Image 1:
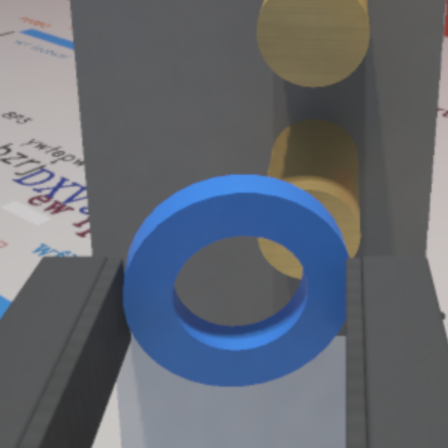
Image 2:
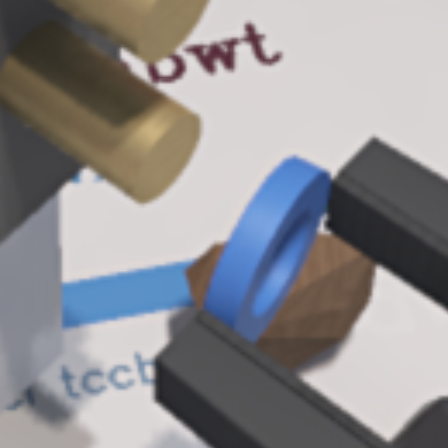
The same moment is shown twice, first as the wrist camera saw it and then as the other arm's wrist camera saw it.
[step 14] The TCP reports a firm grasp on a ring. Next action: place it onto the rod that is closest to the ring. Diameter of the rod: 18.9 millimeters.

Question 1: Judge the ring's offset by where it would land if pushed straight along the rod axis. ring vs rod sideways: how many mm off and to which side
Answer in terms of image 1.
10.7 mm, left

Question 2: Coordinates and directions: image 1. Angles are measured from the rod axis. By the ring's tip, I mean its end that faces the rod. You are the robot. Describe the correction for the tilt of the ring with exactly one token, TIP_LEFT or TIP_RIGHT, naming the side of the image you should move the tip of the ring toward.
TIP_RIGHT

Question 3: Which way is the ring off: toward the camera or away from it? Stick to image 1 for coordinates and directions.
Toward the camera, 7.0 mm.

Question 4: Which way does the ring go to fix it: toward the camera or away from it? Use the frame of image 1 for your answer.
Away from the camera, 7.0 mm.
